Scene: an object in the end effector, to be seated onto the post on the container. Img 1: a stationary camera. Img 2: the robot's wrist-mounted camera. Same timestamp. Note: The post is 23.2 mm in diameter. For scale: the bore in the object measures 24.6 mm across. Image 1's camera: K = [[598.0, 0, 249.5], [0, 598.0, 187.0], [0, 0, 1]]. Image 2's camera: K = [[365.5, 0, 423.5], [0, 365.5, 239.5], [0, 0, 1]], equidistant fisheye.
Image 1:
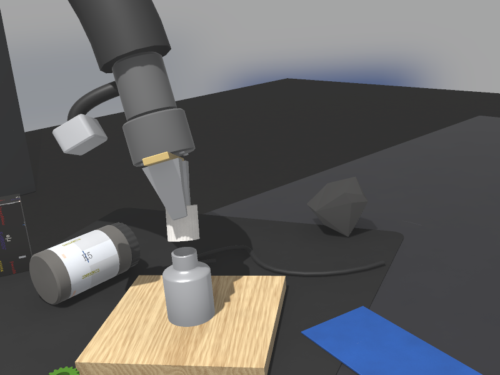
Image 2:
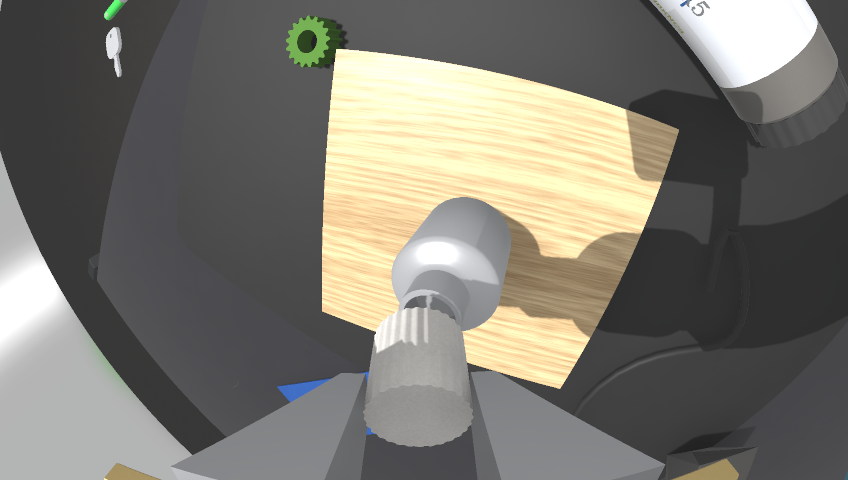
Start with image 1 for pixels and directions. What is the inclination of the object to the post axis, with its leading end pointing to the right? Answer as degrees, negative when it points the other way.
-2.7
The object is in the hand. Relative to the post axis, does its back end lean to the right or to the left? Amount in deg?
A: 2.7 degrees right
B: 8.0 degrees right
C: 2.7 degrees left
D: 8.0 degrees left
A
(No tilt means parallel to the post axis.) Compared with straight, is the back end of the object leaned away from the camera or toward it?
Away from the camera
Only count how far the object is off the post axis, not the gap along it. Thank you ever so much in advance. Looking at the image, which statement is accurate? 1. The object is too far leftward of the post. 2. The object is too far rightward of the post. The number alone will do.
2
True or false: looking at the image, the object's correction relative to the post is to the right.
False
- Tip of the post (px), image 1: (183, 251)
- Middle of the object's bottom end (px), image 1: (183, 239)
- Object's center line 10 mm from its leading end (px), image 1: (182, 228)
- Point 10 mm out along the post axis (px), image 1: (182, 241)
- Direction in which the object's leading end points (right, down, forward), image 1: [0.07, 1.00, 0.01]
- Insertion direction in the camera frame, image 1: [0.08, 0.95, 0.31]
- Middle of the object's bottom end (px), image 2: (419, 342)
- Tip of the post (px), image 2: (429, 318)
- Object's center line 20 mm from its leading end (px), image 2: (418, 388)
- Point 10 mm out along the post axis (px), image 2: (420, 336)
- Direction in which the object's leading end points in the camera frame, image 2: [0.00, -0.44, 0.90]
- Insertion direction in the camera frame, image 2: [0.30, -0.42, 0.86]
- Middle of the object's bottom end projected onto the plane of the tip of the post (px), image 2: (429, 320)
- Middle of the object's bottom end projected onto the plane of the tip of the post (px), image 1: (185, 251)
